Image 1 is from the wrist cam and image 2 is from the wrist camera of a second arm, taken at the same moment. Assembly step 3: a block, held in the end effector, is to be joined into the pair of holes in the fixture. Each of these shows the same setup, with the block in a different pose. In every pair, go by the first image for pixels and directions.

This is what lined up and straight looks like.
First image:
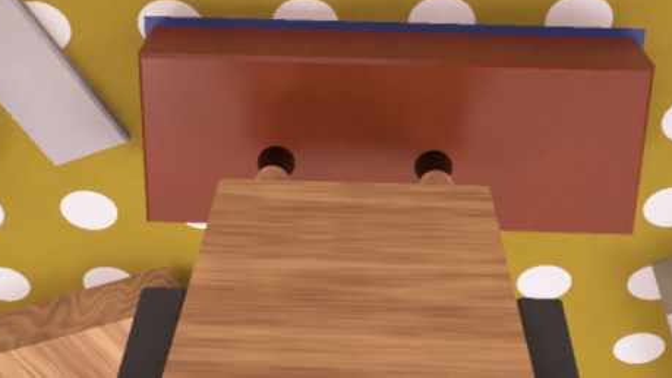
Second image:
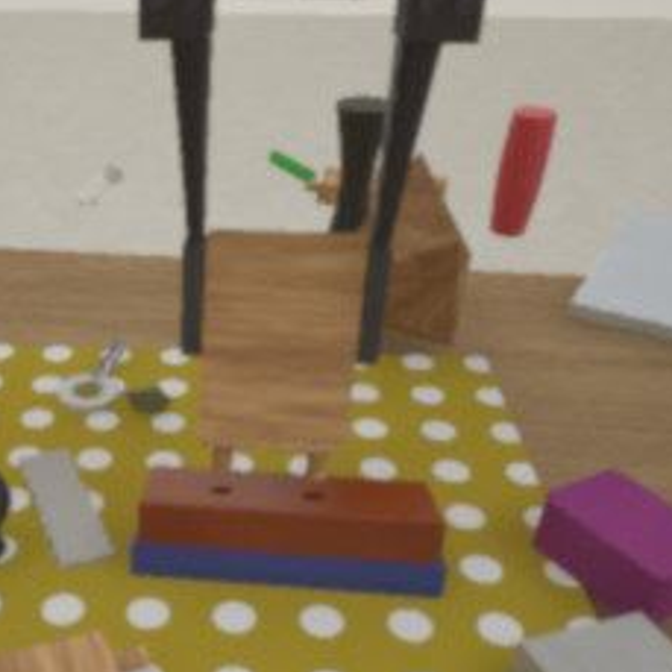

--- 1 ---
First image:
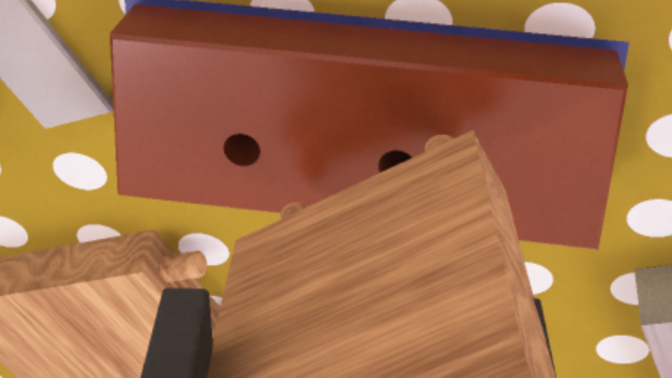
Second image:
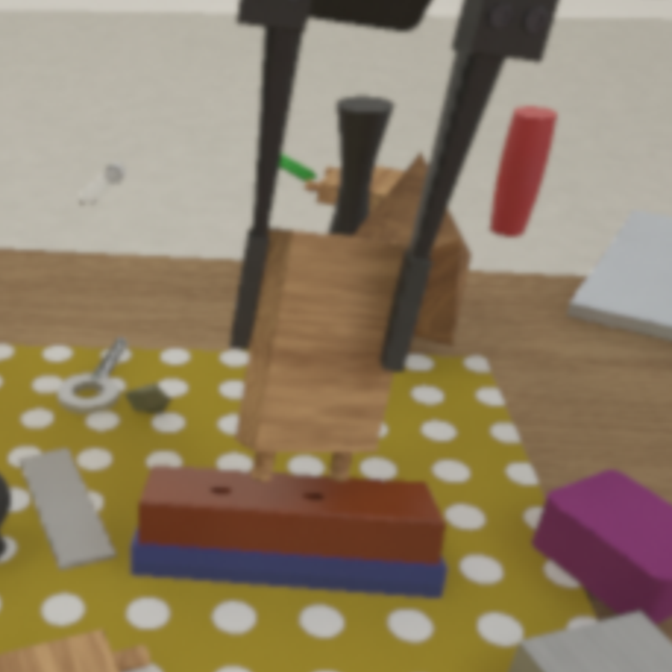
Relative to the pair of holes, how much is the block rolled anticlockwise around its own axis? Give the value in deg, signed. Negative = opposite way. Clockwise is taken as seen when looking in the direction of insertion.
31.2
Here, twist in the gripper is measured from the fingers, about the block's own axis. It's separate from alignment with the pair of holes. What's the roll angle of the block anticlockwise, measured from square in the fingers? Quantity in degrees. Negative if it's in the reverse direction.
29.3
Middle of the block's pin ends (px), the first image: [368, 182]
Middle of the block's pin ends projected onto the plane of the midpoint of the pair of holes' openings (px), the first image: [371, 165]
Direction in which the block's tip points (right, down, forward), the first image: [0.02, -0.31, 0.95]

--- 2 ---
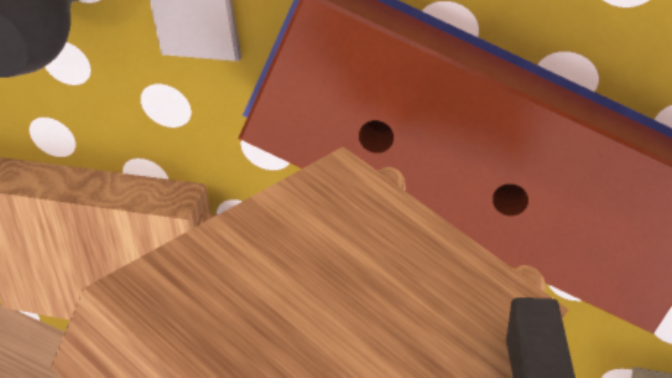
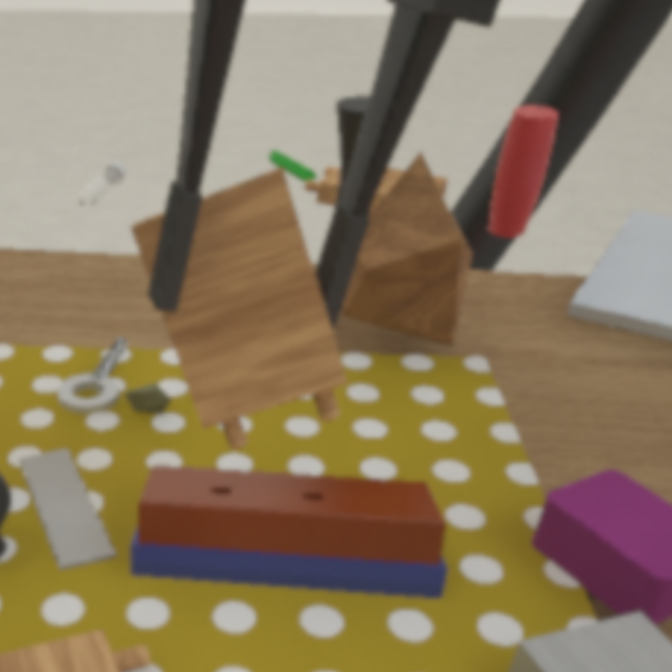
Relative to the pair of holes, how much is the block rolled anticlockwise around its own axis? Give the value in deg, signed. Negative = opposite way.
-0.5
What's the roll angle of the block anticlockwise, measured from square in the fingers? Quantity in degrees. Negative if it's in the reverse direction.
-25.5
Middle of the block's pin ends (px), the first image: [458, 230]
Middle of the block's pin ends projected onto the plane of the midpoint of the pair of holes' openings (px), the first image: [461, 176]
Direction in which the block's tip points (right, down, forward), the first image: [0.47, -0.11, 0.88]

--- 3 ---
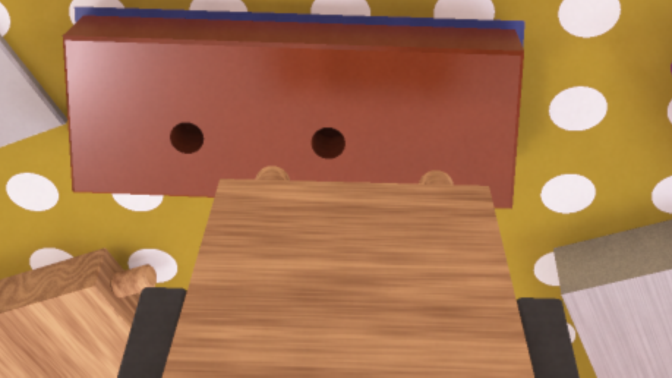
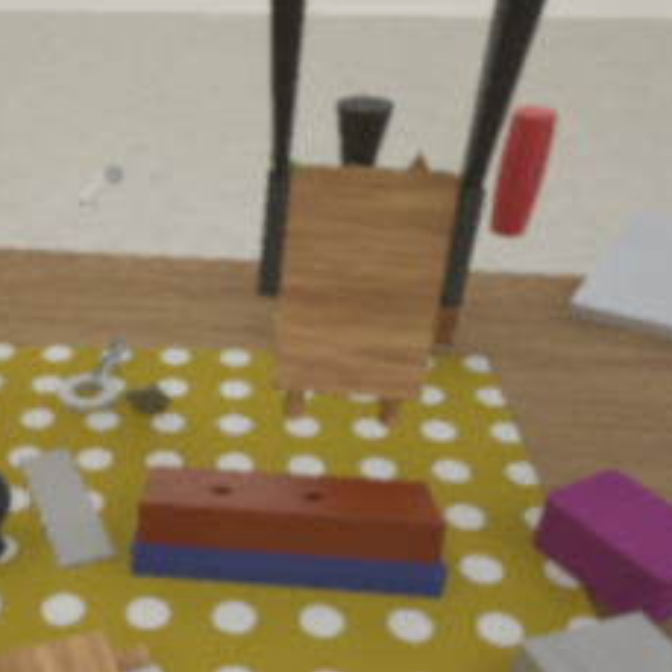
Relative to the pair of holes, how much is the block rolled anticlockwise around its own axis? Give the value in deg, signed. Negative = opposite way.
0.0
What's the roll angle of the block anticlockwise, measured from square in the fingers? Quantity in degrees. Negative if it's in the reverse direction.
0.0
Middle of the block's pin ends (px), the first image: [354, 181]
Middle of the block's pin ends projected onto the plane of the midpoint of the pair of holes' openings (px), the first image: [358, 127]
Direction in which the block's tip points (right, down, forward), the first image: [0.02, -0.31, 0.95]

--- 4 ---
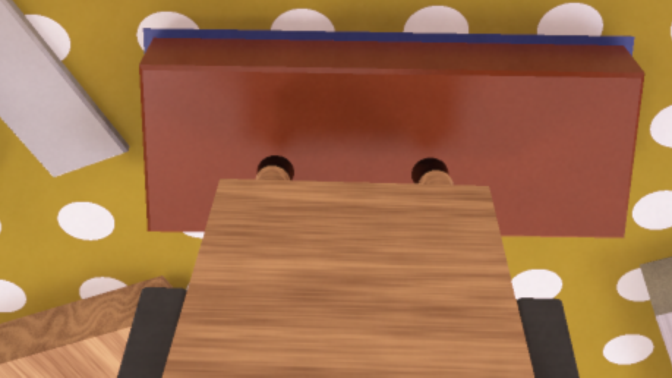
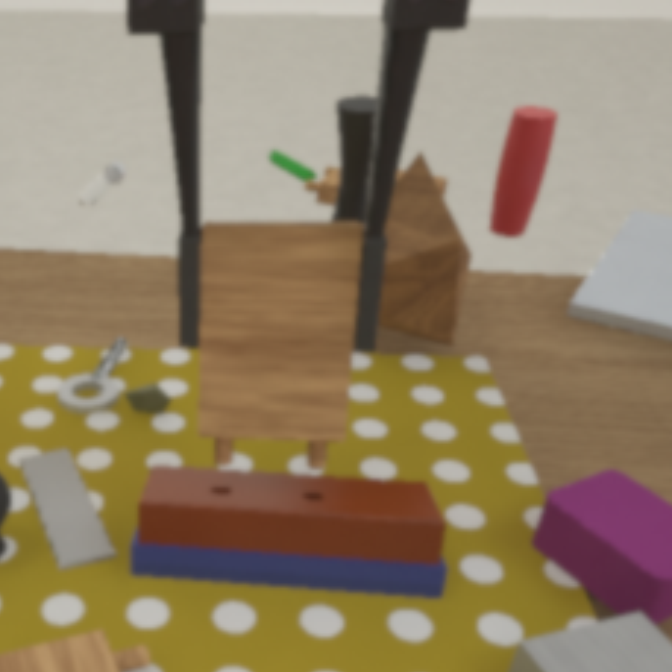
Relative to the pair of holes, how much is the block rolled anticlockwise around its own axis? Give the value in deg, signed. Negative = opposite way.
-0.1
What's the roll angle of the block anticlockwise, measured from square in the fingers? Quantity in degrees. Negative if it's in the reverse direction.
-0.1
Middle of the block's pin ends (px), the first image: [354, 181]
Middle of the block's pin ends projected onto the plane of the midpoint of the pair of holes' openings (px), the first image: [353, 159]
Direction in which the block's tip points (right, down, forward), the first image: [0.02, -0.31, 0.95]

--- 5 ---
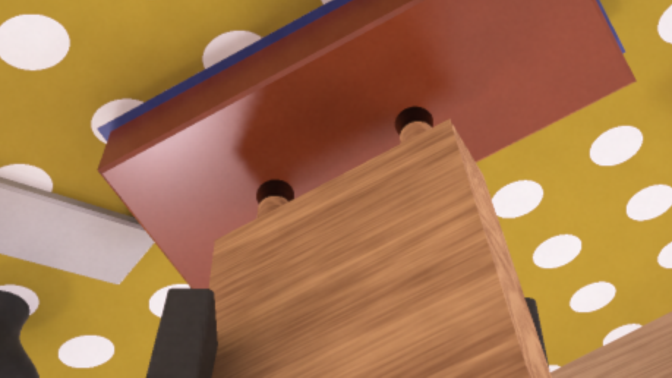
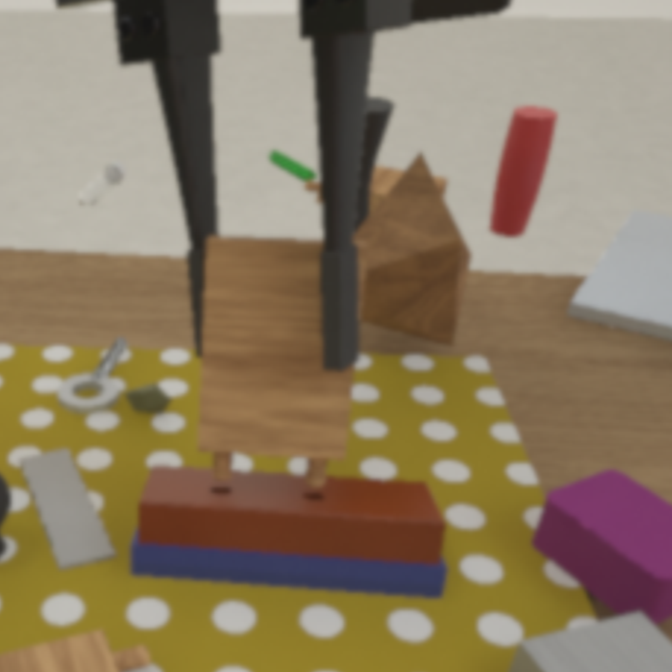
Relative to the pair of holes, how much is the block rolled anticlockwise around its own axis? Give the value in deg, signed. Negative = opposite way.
0.0
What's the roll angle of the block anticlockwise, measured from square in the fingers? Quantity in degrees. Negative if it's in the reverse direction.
30.5
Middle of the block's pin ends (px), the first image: [345, 172]
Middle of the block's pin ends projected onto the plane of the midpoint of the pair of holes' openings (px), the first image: [344, 160]
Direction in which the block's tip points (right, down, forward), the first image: [-0.06, -0.36, 0.93]
